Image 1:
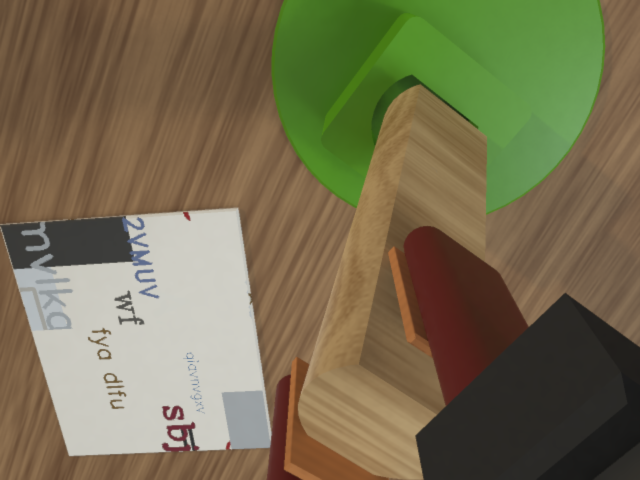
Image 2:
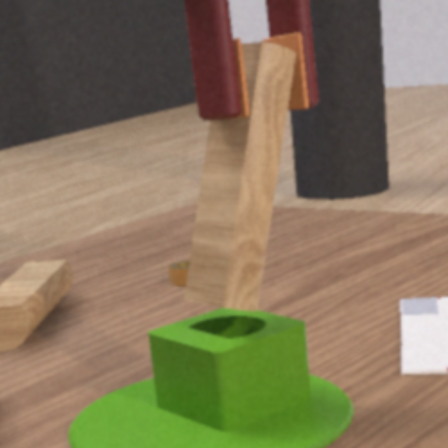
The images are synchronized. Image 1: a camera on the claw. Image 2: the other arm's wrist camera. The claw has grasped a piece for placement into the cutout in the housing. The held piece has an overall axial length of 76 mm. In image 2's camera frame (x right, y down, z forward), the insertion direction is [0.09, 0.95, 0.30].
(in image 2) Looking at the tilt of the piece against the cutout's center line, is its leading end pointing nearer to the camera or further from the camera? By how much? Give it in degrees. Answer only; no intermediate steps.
Nearer, 13°
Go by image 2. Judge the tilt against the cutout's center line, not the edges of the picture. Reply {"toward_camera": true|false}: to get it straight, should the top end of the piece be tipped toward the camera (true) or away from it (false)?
{"toward_camera": true}
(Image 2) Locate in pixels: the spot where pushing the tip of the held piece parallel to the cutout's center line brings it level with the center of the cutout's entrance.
[221, 327]
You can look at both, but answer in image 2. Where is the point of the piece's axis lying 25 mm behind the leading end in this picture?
[231, 222]
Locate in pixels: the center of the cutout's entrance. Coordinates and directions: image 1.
[424, 126]
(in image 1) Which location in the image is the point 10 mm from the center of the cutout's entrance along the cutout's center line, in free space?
[429, 136]
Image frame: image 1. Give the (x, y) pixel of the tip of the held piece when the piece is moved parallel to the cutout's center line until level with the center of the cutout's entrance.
[430, 125]
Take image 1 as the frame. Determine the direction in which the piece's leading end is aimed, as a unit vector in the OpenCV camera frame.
[0.21, -0.60, 0.77]
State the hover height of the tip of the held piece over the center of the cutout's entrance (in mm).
6.9 mm
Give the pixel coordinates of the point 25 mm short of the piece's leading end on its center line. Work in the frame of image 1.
[424, 195]
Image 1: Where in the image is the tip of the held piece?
[434, 131]
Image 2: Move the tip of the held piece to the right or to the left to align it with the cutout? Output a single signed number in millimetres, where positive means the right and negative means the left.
1.3
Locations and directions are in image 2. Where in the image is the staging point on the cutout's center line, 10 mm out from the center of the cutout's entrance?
[223, 295]
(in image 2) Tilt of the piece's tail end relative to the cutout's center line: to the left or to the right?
Right
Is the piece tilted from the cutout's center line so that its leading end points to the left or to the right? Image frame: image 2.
Left
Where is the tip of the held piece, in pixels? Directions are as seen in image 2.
[219, 305]
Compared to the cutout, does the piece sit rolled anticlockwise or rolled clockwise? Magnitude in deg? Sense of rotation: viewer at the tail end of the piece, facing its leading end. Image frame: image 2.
0°
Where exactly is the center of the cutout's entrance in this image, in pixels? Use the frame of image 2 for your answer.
[226, 327]
